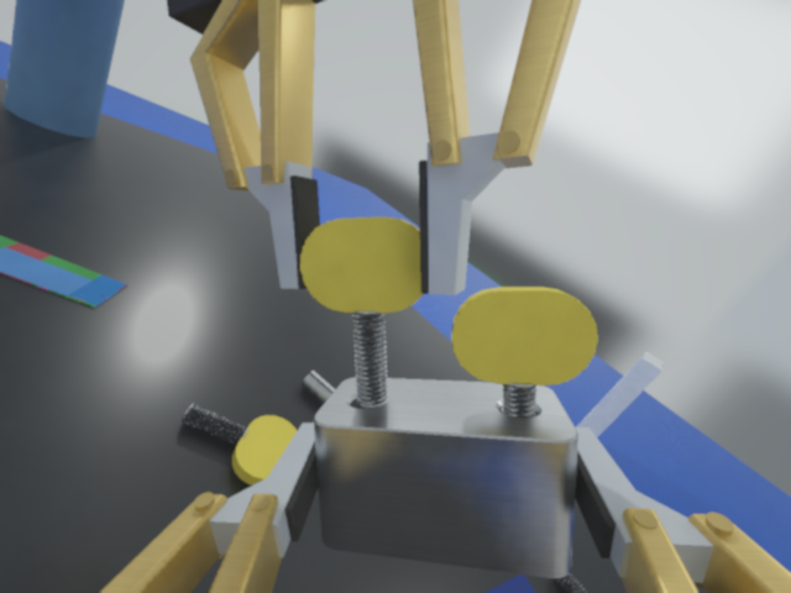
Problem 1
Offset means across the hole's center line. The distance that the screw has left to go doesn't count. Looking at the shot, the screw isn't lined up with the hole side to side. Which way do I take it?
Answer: Left
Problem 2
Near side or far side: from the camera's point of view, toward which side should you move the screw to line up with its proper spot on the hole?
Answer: Far side
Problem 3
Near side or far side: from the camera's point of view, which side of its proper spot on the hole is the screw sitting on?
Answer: Near side
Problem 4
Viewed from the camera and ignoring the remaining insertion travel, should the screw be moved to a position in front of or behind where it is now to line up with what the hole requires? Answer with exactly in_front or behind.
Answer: behind
